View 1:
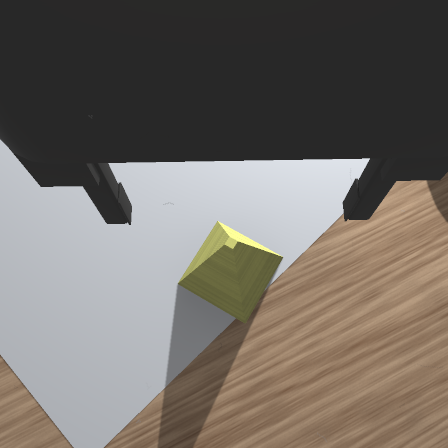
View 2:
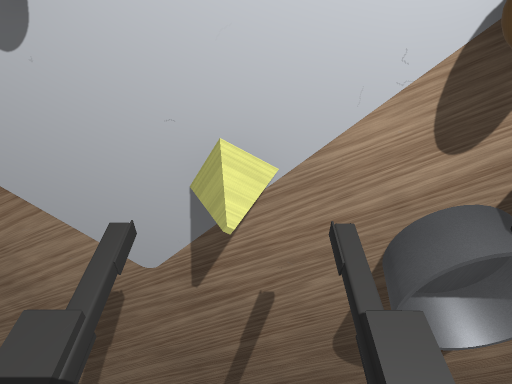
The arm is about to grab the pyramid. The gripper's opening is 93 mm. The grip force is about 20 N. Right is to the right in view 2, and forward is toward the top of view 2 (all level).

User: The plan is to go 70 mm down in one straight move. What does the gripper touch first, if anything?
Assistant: The table
